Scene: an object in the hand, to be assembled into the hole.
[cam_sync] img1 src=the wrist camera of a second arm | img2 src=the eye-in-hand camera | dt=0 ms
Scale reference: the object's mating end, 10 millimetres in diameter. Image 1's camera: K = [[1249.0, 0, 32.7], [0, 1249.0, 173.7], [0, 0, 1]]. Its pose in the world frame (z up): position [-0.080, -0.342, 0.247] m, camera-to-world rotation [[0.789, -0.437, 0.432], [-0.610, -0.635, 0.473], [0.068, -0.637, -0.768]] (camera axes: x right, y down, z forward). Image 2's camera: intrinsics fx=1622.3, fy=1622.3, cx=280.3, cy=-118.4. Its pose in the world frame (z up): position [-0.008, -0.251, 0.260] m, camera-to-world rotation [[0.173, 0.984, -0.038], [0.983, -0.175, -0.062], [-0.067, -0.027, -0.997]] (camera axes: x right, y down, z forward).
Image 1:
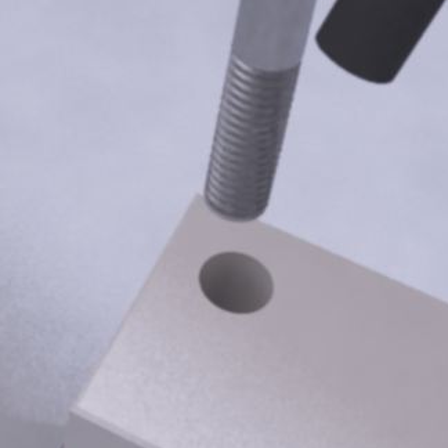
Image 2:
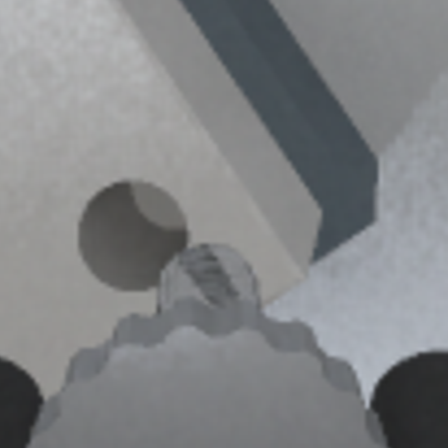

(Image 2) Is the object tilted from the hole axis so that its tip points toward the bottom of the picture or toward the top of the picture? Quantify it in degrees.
Up, 1°

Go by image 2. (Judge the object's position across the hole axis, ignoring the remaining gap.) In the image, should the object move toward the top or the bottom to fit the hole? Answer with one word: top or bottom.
top

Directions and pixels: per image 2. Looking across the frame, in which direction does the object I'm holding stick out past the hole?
To the right.

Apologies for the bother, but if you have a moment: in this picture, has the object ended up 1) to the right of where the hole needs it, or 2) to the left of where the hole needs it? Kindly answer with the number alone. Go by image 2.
1

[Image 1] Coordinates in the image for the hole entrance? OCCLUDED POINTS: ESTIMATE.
(236, 282)

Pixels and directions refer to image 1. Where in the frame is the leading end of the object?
(235, 200)

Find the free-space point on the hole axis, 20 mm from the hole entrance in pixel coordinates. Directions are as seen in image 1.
(264, 199)

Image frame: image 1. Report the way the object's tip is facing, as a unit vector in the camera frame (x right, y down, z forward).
[-0.04, 0.72, 0.70]

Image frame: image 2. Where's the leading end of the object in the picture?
(208, 292)

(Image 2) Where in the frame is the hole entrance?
(133, 236)

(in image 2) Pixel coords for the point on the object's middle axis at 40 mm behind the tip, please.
(207, 429)

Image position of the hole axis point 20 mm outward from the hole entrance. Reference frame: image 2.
(97, 278)

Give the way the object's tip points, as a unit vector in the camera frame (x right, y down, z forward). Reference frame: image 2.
[-0.04, 0.00, 1.00]

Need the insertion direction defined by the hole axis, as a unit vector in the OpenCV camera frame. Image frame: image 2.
[0.07, 0.03, 1.00]

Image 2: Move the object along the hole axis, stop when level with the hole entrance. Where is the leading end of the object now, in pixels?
(217, 274)

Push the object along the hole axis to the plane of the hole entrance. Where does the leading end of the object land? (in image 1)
(225, 231)

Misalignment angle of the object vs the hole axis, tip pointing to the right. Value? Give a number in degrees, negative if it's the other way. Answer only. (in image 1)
4

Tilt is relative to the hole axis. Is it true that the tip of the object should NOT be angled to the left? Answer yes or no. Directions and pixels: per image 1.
no
